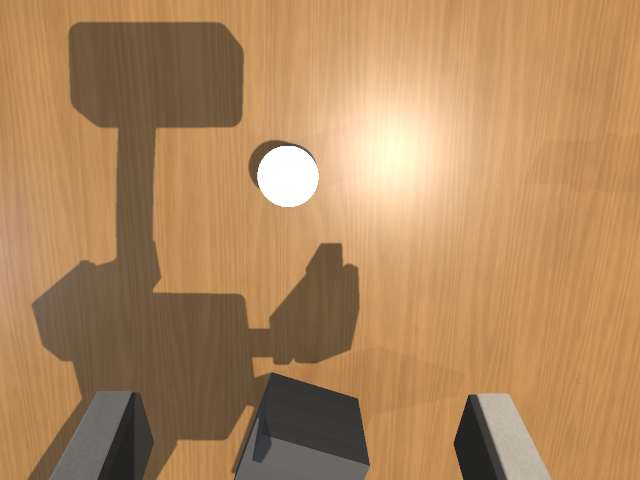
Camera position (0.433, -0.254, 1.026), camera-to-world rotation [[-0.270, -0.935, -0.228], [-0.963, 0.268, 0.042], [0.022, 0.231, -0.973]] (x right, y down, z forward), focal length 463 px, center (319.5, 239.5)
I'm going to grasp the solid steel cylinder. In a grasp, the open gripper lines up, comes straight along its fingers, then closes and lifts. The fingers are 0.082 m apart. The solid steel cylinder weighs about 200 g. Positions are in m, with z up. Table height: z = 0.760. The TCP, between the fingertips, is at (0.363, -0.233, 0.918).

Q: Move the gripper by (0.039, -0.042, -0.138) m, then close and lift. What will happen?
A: A finger hits the solid steel cylinder on the way in.

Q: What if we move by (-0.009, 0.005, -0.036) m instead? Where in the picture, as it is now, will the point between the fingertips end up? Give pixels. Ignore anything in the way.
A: (299, 380)

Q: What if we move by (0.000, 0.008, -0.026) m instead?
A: (281, 375)

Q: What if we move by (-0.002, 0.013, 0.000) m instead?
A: (258, 436)

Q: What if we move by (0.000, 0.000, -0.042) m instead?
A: (306, 345)

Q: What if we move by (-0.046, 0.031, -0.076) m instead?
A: (269, 419)

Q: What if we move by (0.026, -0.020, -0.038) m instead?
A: (344, 265)

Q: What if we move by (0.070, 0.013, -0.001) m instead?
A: (168, 171)

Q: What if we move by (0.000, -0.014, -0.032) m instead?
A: (347, 348)
